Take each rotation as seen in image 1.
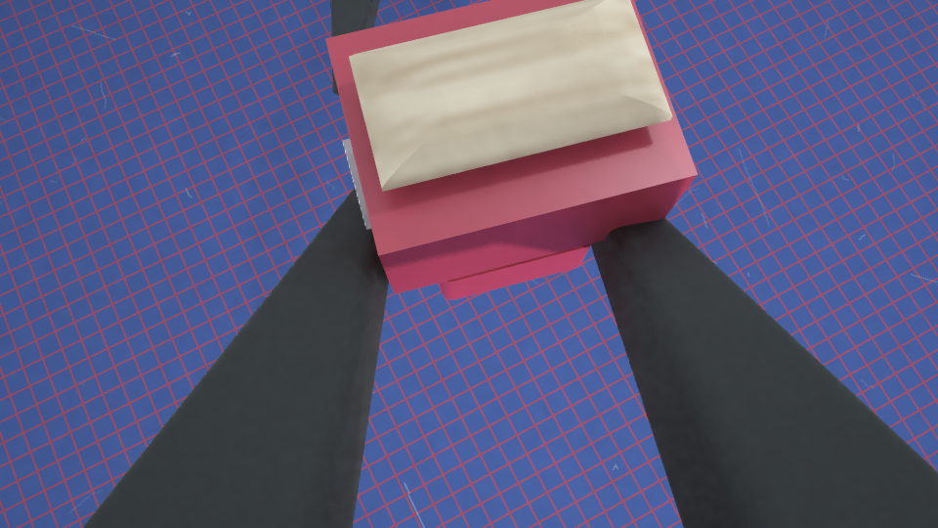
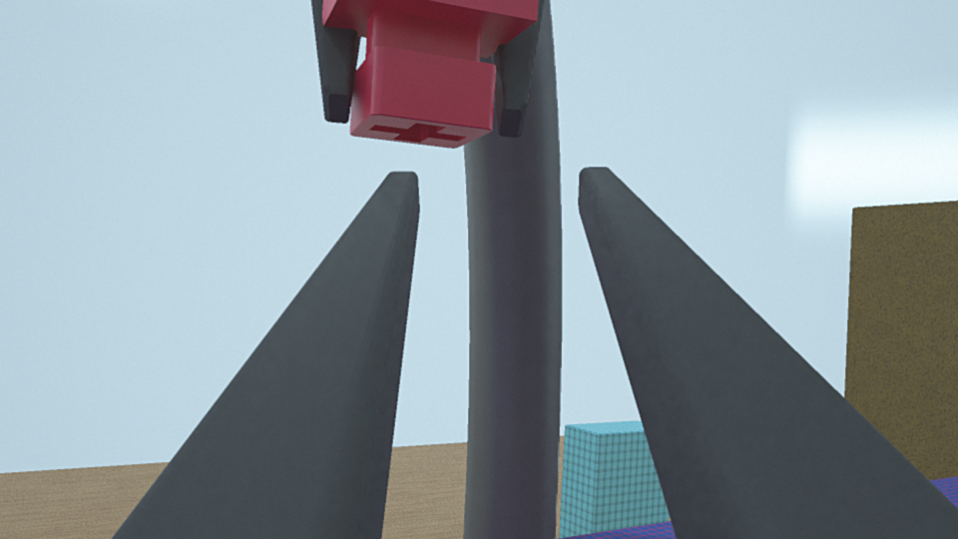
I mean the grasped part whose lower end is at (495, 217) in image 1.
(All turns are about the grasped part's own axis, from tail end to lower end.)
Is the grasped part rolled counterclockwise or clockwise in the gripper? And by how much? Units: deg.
13.4 deg counterclockwise
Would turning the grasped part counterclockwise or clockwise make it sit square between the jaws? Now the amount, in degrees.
13.4 deg clockwise
